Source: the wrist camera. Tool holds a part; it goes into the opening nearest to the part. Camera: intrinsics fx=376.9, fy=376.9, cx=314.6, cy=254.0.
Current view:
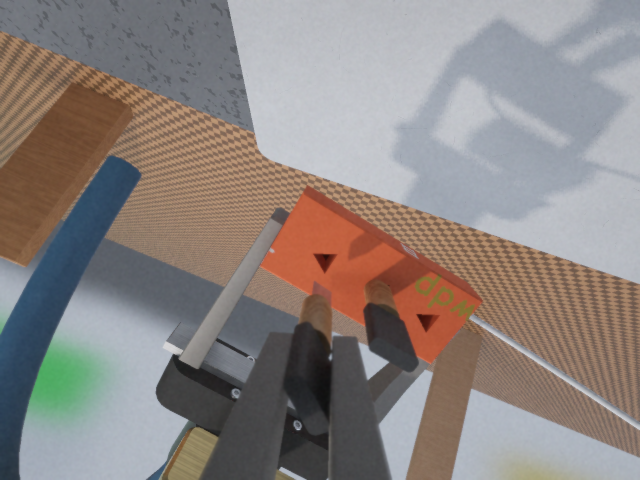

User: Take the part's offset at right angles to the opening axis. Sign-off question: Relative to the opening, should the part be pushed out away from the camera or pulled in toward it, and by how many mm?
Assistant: In toward the camera, 6.5 mm
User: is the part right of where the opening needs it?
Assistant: no
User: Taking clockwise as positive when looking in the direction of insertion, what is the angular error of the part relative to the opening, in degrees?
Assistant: 34°
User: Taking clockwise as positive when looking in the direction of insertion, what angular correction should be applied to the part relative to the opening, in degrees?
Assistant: -34°
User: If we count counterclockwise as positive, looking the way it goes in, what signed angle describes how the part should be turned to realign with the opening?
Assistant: 34°
